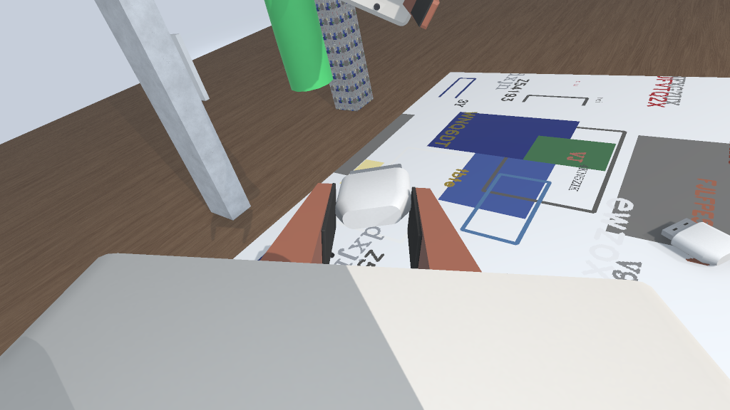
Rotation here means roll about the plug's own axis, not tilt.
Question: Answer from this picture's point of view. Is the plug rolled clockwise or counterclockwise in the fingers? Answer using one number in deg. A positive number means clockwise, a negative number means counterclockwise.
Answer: -13.2

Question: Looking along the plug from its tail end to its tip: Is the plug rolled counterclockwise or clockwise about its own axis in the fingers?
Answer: counterclockwise

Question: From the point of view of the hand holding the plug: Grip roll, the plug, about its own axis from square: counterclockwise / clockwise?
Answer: counterclockwise

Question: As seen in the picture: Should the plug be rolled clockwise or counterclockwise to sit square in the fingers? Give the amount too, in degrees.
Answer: clockwise, 13.2°
